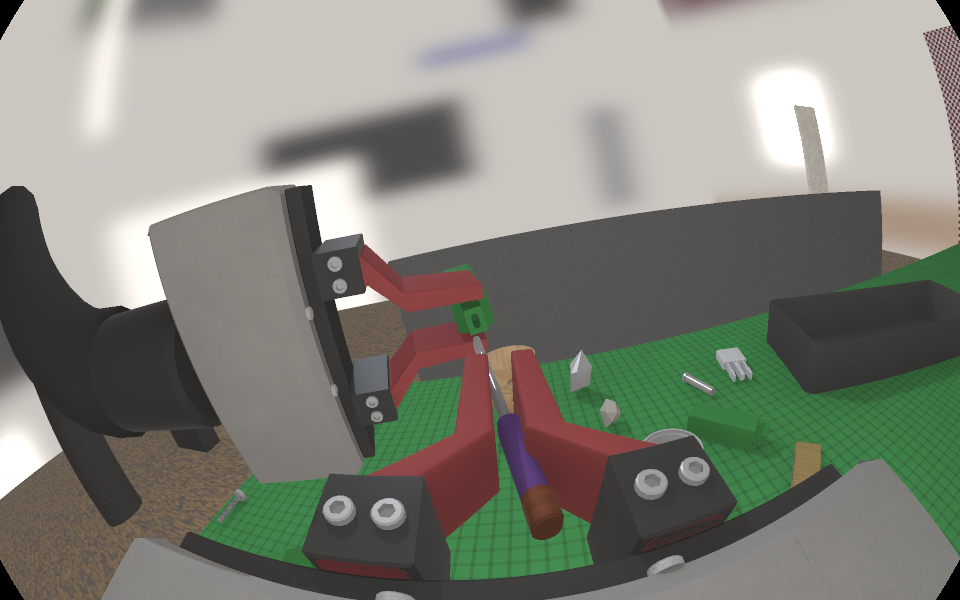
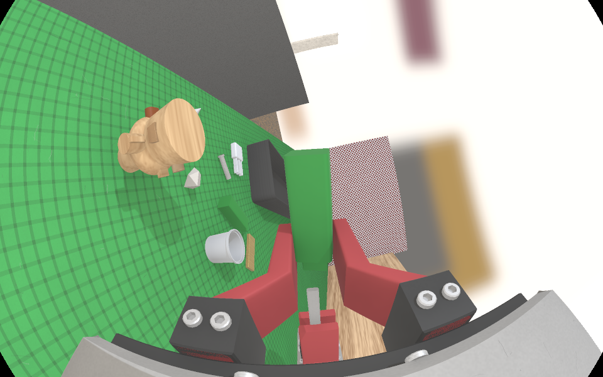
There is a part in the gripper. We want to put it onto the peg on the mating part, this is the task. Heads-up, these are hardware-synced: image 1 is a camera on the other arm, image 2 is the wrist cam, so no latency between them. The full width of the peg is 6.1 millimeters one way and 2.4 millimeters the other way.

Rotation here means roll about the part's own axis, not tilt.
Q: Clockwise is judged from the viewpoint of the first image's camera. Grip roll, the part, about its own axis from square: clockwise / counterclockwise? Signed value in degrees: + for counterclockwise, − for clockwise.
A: 10
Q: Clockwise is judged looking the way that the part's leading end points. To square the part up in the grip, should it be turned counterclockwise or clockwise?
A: counterclockwise
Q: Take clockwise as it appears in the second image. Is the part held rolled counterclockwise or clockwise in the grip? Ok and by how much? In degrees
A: clockwise, 10 deg
